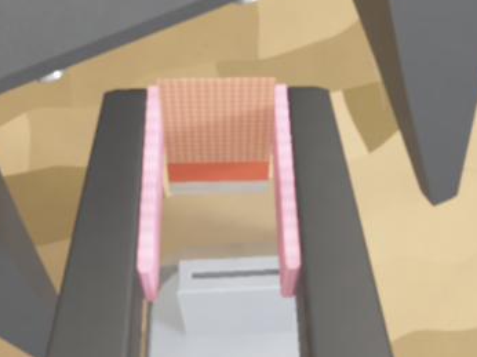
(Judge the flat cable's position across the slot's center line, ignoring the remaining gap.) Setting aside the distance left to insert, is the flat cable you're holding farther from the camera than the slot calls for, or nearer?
Farther
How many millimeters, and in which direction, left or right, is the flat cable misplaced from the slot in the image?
2 mm, left
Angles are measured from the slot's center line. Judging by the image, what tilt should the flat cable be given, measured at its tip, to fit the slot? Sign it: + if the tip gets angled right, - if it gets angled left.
3°
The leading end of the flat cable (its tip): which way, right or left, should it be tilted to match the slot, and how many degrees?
Right, 3°
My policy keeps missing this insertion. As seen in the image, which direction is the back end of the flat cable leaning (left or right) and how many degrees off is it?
Right, 3 degrees
